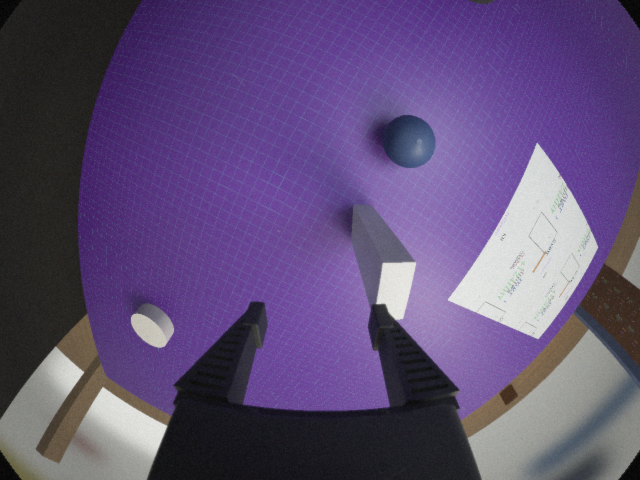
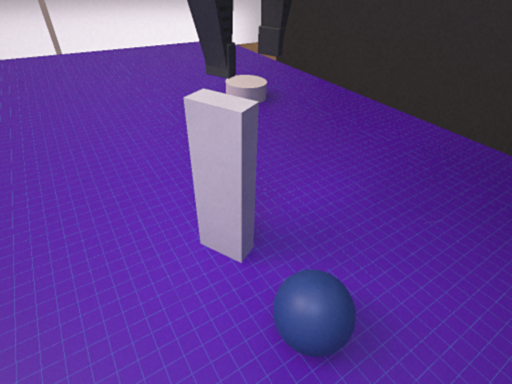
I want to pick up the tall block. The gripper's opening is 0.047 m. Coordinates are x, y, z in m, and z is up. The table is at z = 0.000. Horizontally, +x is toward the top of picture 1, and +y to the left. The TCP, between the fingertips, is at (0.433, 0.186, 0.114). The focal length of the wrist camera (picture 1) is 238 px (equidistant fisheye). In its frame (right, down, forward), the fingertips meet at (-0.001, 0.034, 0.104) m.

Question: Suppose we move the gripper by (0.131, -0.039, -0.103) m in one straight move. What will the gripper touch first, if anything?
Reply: The tall block

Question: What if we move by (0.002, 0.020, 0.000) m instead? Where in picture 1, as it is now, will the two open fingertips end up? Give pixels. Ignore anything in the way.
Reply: (226, 308) and (326, 314)

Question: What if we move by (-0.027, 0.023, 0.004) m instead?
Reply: (230, 353) and (318, 360)
